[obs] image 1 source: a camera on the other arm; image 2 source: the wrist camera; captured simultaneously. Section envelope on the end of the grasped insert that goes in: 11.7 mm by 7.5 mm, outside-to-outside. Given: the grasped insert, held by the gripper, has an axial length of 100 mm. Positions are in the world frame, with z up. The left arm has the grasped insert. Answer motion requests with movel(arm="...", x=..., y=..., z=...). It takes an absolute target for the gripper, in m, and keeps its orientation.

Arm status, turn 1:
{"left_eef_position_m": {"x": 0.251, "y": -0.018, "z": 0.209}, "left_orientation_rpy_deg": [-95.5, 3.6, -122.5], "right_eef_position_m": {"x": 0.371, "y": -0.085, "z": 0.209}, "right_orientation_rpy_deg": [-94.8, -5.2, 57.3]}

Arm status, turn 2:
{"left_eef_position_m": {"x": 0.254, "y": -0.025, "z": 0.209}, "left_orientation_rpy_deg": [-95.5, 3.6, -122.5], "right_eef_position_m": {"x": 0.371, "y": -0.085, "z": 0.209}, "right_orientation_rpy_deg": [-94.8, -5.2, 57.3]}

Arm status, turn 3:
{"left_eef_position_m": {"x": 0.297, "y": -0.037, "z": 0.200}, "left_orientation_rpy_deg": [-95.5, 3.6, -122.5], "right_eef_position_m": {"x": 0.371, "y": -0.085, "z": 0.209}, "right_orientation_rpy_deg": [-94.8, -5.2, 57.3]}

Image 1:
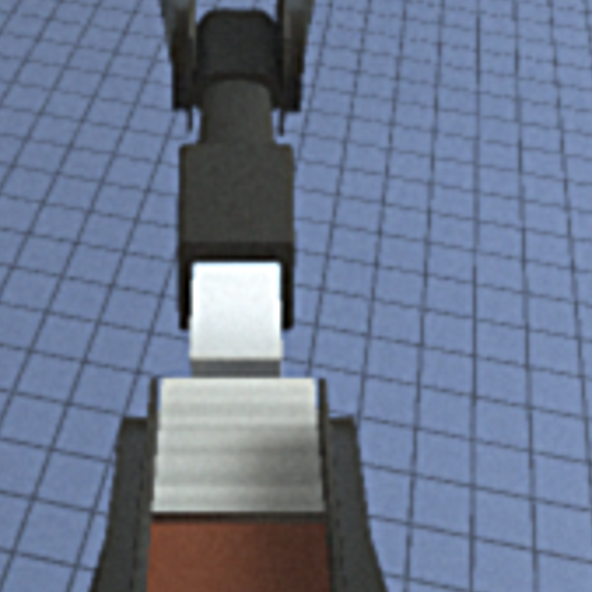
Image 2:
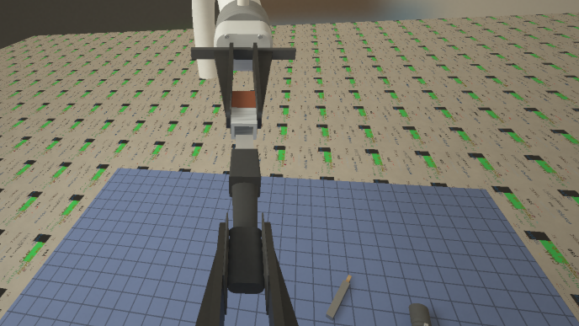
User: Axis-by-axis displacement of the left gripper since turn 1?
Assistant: {"x": 0.046, "y": -0.019, "z": -0.009}
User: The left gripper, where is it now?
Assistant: {"x": 0.297, "y": -0.037, "z": 0.200}
